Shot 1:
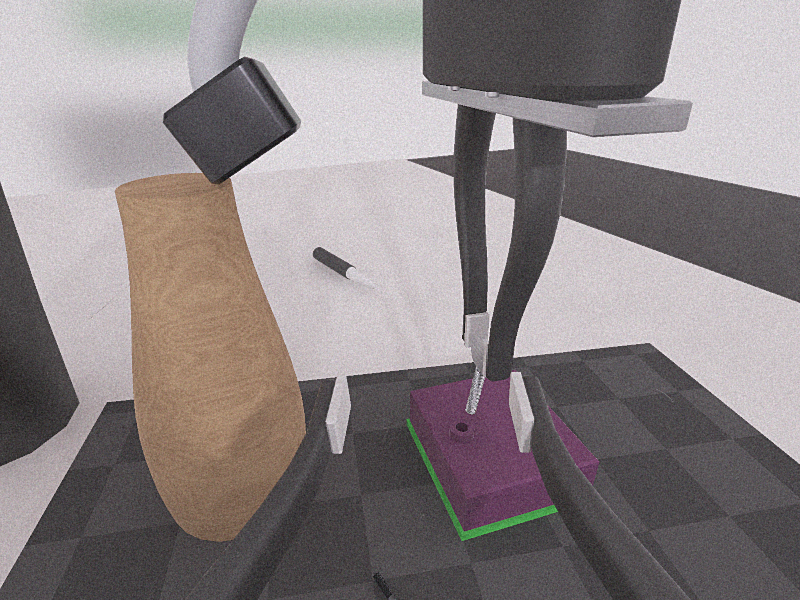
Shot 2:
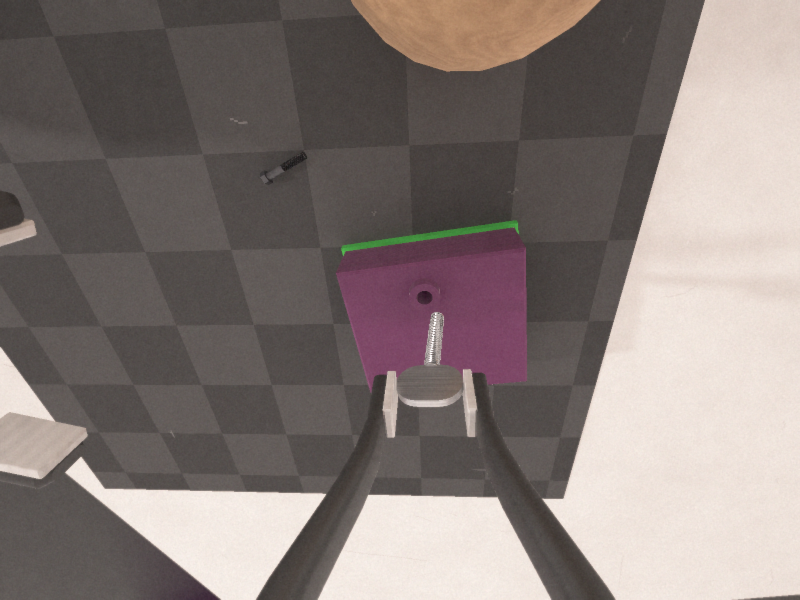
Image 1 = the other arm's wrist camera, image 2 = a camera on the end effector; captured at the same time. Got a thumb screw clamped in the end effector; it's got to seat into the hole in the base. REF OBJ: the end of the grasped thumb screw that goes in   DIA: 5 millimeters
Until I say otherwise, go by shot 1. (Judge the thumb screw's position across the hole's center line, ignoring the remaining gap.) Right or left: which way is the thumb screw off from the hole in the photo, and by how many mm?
Right, 3.2 mm
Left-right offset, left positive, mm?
-3.2 mm
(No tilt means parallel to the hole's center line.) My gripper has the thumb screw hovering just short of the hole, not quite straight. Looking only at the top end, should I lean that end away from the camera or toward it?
Away from the camera.
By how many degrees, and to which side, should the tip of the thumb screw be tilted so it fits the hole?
6° to the right
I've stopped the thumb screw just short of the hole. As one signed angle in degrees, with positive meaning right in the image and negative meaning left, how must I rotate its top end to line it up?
-6°
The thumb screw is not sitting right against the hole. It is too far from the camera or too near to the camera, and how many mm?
Too far from the camera, by 6.2 mm.
